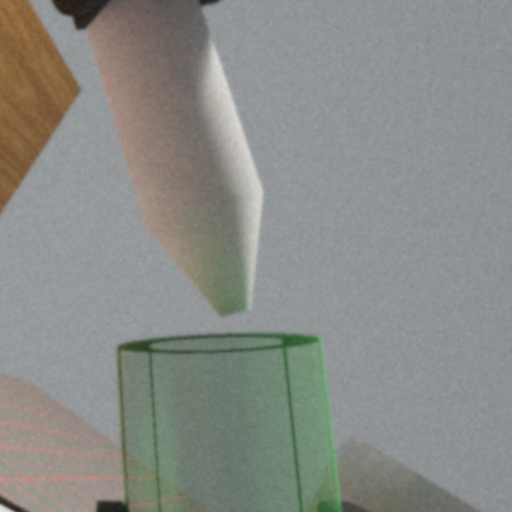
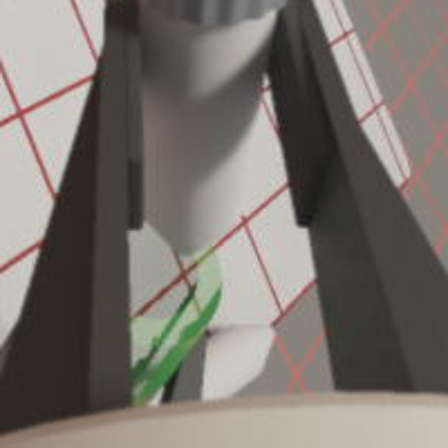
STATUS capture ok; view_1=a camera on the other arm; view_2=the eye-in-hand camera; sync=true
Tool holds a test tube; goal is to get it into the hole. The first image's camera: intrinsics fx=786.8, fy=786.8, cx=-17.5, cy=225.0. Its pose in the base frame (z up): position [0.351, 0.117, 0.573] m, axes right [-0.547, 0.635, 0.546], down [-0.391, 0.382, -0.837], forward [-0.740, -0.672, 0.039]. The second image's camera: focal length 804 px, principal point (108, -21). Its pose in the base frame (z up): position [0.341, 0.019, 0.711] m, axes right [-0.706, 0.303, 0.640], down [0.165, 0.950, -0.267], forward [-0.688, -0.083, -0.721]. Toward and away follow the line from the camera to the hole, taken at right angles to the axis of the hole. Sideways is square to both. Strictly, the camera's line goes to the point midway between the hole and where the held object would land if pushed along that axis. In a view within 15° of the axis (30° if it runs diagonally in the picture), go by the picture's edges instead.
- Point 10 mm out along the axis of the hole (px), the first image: (210, 281)
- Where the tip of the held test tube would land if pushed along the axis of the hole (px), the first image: (238, 347)
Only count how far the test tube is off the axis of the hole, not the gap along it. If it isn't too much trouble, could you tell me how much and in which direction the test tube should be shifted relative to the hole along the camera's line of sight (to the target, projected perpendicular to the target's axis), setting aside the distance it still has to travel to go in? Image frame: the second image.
6 mm toward the camera
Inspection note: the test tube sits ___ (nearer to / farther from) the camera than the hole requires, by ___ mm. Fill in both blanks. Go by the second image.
Farther from, 6 mm
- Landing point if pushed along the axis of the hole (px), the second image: (178, 257)
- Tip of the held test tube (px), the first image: (235, 313)
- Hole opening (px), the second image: (149, 268)
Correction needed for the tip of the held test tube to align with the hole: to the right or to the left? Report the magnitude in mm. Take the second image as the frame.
Left, 4 mm
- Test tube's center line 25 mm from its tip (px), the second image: (191, 174)
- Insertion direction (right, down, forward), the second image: [-0.21, 0.70, 0.68]
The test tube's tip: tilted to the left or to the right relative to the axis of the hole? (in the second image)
Right
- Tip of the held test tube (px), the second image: (185, 245)
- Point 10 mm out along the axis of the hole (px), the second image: (161, 244)
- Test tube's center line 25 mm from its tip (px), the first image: (190, 171)
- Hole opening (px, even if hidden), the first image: (215, 344)
